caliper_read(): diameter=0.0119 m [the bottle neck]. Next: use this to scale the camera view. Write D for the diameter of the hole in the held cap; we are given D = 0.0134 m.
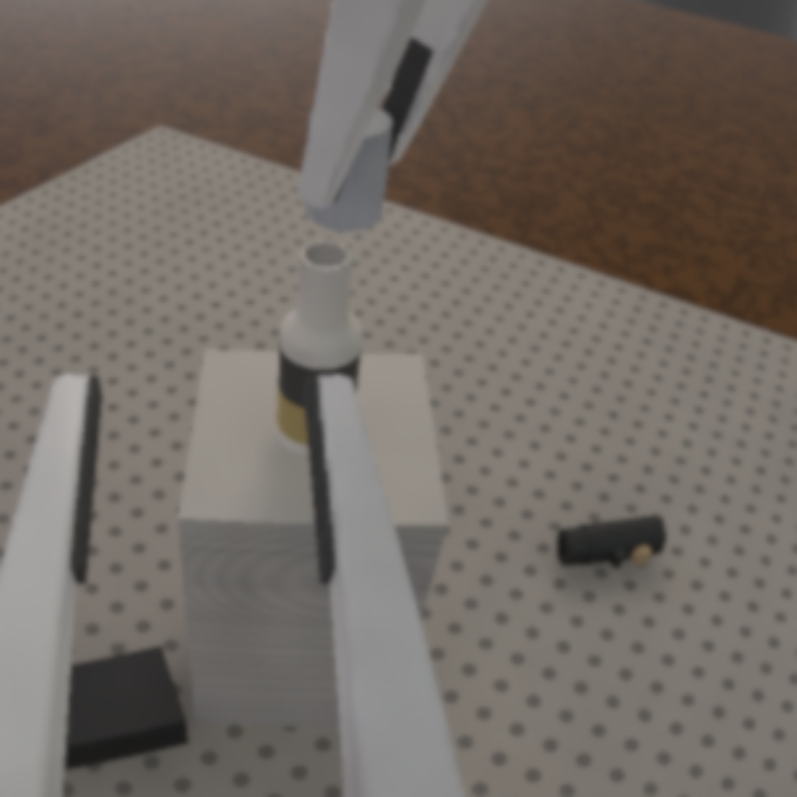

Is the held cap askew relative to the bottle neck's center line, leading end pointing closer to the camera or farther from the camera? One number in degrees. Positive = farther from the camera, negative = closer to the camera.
1

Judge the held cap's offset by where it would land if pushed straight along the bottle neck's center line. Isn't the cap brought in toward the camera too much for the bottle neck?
No

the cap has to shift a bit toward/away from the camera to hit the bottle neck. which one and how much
toward, 6.2 mm

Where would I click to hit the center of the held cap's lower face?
[343, 210]

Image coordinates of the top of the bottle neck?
[326, 254]

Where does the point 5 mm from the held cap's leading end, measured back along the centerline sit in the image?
[345, 191]

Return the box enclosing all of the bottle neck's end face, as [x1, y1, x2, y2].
[299, 240, 352, 269]

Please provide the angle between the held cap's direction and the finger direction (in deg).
16°

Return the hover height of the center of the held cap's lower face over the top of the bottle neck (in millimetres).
7.8 mm

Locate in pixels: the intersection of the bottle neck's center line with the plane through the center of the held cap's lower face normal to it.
[327, 224]

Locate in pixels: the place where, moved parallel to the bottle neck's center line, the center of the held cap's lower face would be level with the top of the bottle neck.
[341, 240]
